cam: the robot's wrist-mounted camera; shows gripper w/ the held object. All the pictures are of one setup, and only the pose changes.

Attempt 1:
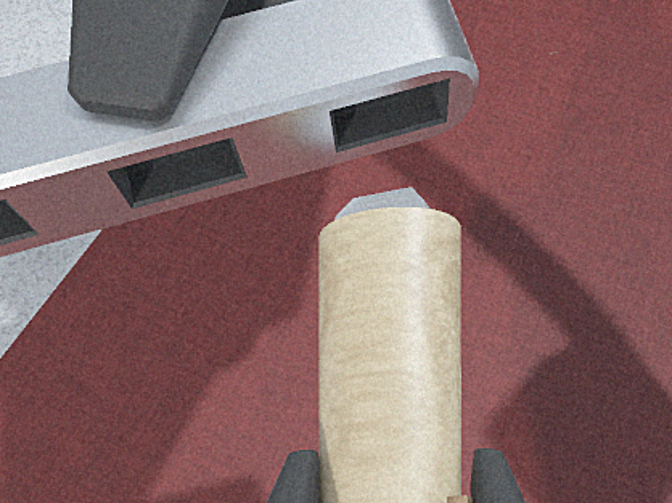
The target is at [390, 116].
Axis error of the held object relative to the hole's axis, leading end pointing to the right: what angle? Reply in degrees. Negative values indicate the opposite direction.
16
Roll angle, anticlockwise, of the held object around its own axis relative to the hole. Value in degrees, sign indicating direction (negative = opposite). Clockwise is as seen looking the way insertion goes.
20
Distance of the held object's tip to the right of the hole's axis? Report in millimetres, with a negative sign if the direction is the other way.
-4.3
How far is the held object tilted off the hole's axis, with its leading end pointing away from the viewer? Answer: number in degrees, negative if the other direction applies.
3
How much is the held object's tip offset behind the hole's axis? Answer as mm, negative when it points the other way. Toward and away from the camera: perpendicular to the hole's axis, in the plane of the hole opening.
10.9
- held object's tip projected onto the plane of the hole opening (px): [375, 162]

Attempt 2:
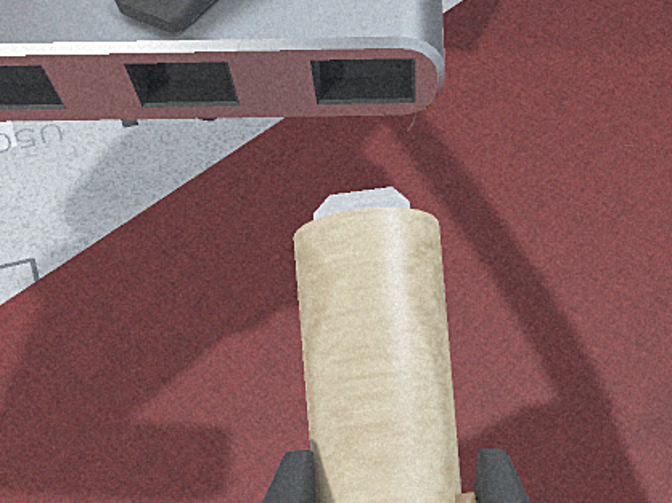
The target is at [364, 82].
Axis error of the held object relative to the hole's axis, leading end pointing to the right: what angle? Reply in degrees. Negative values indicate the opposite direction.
-5
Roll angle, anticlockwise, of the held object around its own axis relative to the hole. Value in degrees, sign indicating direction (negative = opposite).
6
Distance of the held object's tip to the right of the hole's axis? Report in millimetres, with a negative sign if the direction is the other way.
0.2
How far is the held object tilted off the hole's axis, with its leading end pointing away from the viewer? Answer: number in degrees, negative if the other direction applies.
-7
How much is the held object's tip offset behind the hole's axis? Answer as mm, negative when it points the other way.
-3.8
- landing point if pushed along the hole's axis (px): [365, 66]

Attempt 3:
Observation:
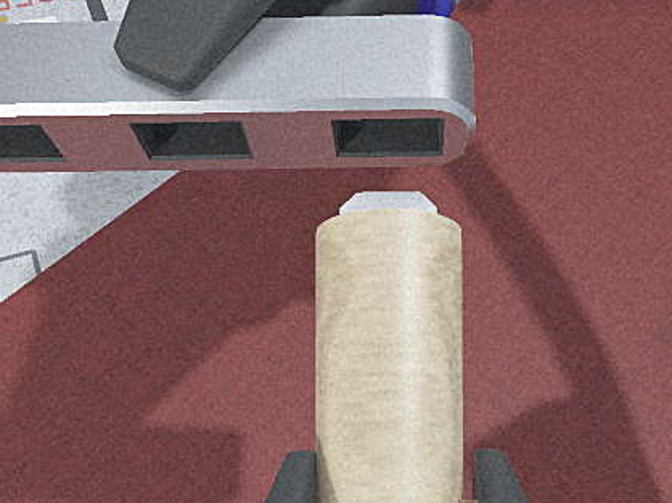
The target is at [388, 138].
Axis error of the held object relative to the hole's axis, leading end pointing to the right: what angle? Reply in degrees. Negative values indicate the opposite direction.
0
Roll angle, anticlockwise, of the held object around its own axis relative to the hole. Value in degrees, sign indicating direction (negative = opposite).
0
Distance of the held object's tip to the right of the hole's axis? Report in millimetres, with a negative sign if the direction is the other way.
0.0
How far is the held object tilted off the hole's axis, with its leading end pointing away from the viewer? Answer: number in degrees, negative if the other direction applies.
0
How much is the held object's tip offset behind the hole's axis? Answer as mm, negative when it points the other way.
0.0
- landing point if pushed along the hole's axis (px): [388, 138]

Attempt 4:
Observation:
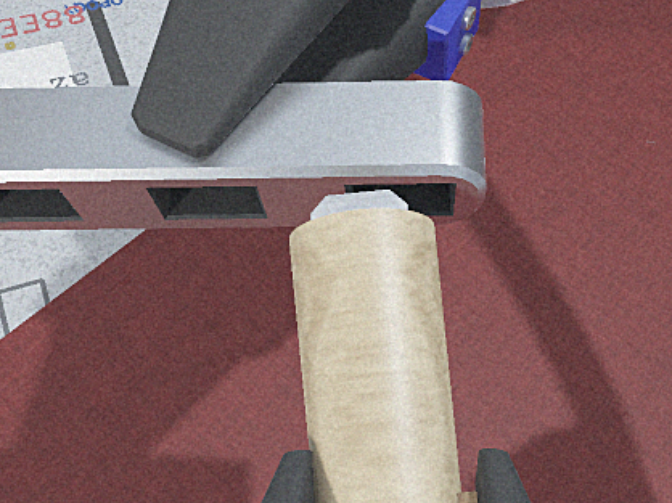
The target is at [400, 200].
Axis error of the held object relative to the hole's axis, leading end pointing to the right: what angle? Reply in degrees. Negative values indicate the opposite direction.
-6
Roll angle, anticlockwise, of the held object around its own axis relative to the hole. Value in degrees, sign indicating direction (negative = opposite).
0
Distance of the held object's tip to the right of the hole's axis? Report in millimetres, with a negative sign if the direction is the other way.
-6.5
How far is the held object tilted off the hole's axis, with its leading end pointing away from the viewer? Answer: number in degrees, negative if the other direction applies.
0
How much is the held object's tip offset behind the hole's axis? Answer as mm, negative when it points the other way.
-5.8
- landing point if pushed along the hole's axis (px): [358, 182]

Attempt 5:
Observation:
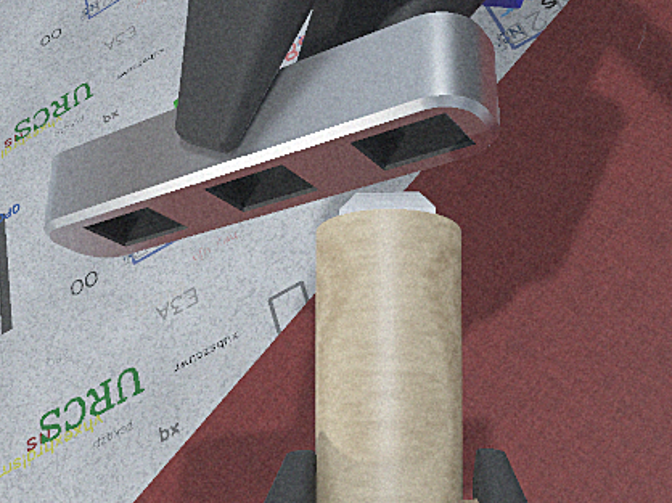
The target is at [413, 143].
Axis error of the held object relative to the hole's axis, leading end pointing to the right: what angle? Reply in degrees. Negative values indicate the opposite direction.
1
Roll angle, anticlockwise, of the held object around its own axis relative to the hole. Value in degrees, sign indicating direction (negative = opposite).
-28
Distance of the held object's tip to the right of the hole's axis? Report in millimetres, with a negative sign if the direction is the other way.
-4.1
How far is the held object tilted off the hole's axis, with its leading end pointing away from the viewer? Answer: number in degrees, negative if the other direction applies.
2
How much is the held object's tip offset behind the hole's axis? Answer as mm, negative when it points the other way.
-3.9
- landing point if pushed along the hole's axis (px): [387, 131]

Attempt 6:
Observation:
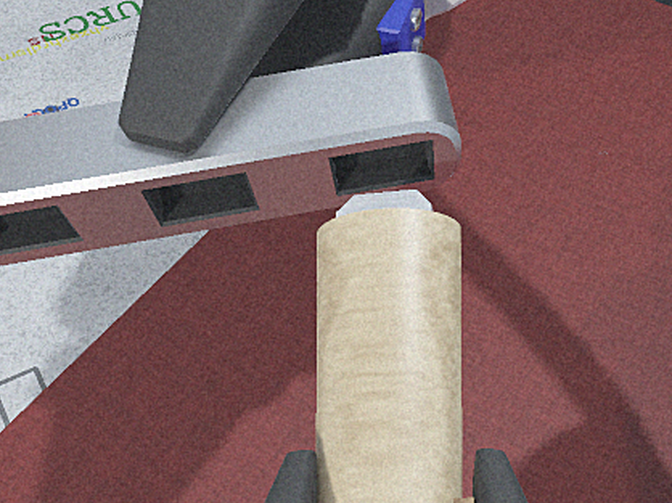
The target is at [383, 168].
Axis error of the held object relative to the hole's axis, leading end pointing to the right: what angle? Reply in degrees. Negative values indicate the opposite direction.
10
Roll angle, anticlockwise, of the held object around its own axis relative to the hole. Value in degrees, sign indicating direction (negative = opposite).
8
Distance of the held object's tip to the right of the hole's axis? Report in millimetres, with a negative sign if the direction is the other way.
-0.2
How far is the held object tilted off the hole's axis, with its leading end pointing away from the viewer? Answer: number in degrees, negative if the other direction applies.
-6
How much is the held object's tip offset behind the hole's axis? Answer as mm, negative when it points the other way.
-8.4
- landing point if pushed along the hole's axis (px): [376, 137]

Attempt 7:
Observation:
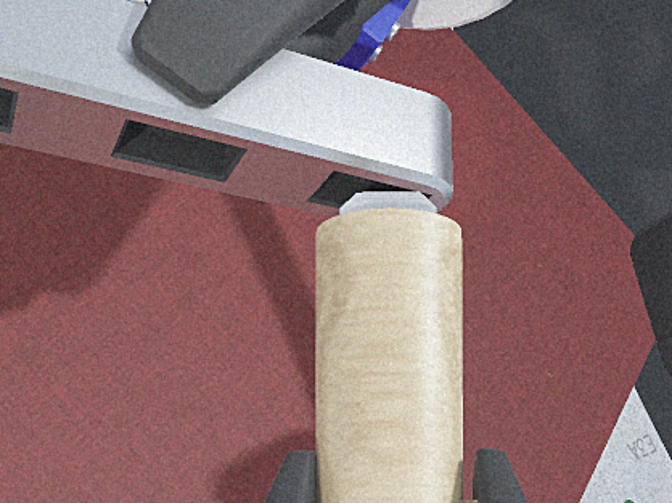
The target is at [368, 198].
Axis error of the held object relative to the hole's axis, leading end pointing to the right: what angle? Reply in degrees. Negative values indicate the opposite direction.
0
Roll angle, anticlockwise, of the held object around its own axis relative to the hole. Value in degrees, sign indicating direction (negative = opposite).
29
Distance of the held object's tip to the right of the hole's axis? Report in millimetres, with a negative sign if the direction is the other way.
3.1
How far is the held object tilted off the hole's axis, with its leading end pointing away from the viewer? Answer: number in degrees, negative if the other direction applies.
0
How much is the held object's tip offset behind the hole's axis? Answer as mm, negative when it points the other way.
-6.3
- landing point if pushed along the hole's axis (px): [388, 178]

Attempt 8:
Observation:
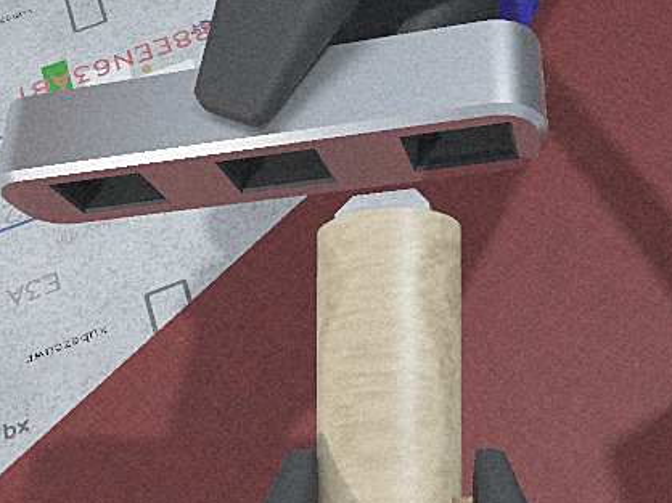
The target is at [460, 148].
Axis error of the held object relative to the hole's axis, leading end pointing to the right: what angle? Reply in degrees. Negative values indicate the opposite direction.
0
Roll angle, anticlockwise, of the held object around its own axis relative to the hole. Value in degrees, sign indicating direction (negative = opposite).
0
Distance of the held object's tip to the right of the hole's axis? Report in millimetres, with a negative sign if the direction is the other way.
-11.2
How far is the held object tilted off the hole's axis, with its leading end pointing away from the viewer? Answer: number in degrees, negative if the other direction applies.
0
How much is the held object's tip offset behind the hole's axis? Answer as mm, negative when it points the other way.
-1.6
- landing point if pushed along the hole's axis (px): [388, 144]
